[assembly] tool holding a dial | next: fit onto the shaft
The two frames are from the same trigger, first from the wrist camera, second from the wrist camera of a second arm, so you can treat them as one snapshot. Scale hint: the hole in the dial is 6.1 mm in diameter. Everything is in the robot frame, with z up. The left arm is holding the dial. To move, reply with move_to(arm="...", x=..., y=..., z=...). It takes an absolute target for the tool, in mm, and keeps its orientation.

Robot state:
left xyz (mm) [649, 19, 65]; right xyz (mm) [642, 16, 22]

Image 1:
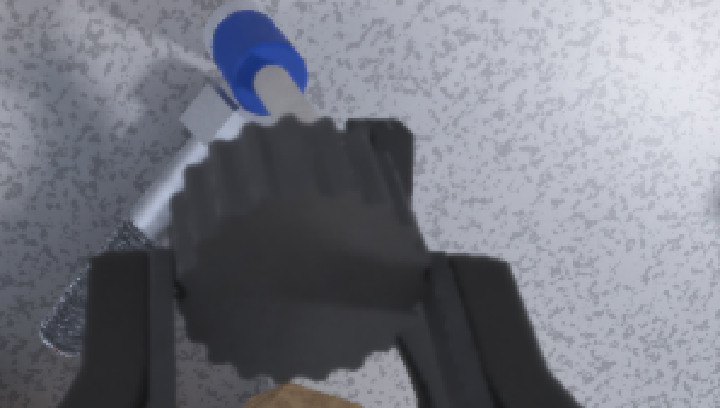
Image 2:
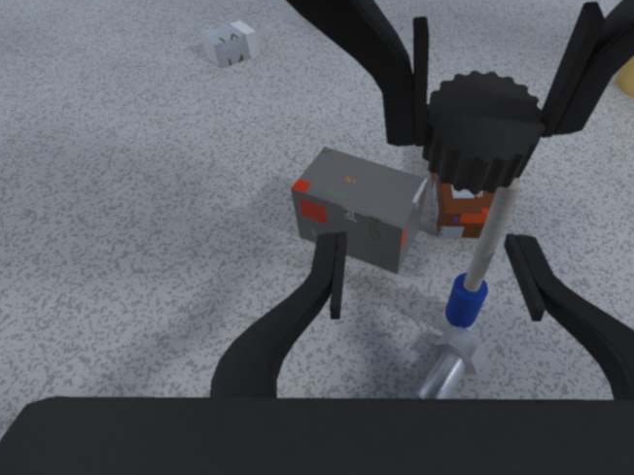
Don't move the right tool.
move_to(arm="right", x=642, y=16, z=22)
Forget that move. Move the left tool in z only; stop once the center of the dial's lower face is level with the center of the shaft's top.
move_to(arm="left", x=649, y=19, z=58)
